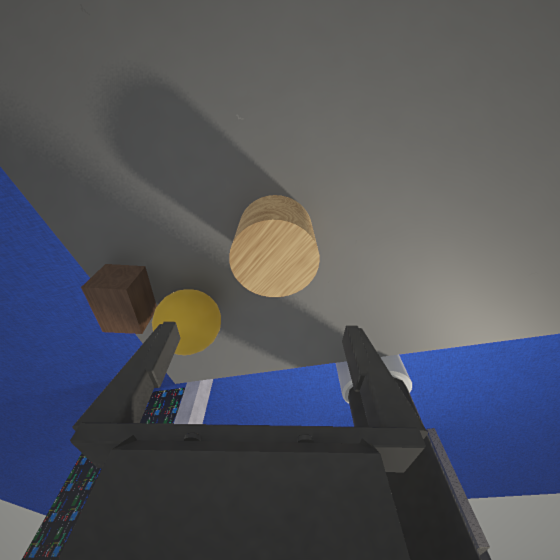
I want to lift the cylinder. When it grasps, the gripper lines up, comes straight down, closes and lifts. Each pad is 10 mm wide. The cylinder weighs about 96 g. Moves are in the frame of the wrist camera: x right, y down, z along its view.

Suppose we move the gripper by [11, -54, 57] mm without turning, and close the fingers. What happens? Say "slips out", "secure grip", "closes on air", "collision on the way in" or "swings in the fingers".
secure grip

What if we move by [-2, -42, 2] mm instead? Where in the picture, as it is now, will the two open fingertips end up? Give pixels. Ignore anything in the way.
[175, 248] and [337, 252]

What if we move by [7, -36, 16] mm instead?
[201, 260] and [348, 264]
